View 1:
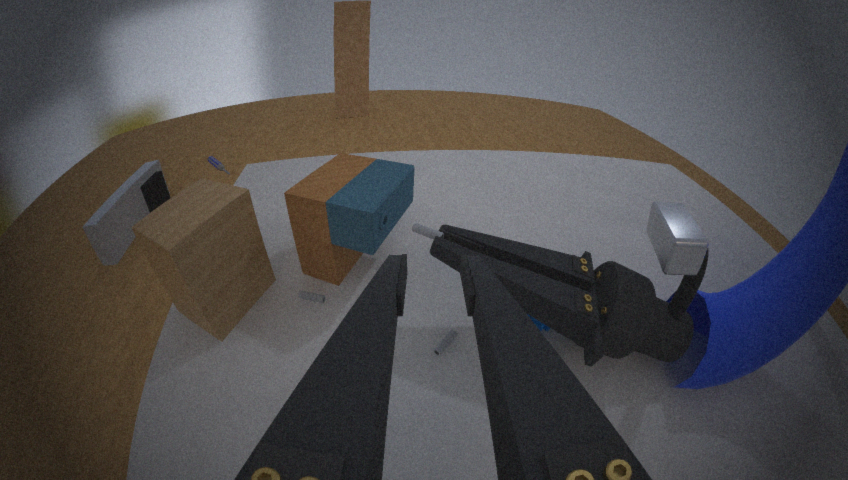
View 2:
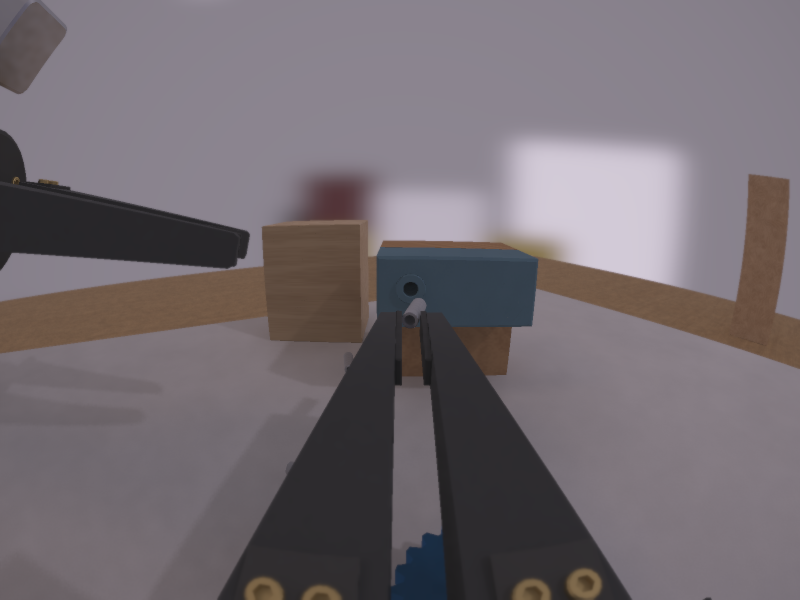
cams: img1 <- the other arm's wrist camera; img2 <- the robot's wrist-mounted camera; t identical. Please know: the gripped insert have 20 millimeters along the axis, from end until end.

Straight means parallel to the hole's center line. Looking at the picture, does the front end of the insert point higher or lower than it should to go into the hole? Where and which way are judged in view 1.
higher
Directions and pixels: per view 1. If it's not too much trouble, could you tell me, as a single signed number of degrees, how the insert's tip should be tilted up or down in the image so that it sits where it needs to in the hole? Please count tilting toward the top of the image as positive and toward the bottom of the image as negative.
-6.6°
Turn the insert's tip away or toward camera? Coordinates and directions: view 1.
toward
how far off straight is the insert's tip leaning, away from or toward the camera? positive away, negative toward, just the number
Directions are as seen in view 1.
+9.5°
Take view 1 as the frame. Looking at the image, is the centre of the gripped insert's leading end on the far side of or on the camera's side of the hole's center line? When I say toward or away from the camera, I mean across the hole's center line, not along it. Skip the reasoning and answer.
far side
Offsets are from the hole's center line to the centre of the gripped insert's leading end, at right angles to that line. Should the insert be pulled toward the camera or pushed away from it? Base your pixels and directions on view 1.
pulled
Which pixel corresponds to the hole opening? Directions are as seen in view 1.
(385, 220)
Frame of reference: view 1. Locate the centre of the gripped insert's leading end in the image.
(414, 227)
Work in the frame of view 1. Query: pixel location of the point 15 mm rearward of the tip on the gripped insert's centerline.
(434, 234)
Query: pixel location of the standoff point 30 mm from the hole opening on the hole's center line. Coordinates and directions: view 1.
(429, 230)
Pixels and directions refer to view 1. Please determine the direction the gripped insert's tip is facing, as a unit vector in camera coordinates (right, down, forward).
[-0.87, -0.34, 0.36]
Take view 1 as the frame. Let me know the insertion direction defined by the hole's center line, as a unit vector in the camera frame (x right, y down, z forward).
[-0.95, -0.24, 0.21]
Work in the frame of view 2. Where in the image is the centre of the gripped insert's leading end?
(418, 305)
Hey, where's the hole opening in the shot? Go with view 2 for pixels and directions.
(410, 289)
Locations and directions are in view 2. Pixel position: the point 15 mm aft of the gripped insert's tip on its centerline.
(412, 316)
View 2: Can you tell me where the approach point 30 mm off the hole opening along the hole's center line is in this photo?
(412, 308)
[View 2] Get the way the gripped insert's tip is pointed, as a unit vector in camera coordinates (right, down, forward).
[0.20, -0.24, 0.95]
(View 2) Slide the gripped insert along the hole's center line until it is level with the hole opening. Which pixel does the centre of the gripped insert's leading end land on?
(416, 293)
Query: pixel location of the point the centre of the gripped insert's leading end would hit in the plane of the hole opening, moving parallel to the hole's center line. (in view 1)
(387, 220)
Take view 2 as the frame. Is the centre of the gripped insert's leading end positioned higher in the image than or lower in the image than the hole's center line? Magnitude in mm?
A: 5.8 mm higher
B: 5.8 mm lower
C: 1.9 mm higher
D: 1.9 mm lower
D
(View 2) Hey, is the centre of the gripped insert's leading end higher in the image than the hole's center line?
no
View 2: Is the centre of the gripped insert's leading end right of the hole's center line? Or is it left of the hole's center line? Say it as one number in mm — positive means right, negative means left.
2.8
